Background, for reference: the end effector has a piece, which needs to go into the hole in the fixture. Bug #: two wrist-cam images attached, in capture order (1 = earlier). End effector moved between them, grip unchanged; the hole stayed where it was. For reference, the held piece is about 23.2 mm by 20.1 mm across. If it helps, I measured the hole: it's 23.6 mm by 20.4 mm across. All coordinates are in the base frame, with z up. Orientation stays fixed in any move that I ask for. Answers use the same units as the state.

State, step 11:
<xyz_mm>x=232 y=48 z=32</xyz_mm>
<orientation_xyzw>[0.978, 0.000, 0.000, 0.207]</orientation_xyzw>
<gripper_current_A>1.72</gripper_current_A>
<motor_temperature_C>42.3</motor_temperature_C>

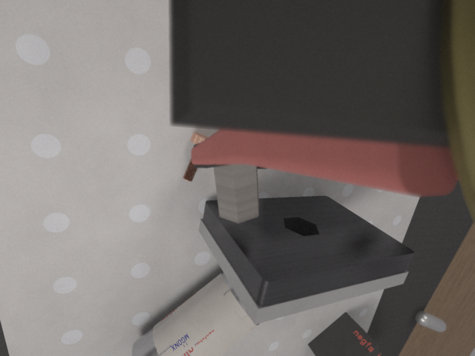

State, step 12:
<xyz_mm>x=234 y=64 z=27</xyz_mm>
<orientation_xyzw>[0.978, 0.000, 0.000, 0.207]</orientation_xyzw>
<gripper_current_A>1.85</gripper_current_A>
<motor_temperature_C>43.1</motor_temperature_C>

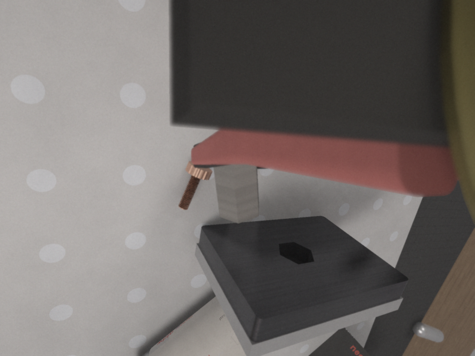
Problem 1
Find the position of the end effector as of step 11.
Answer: x=232 y=48 z=32
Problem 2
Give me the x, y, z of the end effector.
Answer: x=234 y=64 z=27
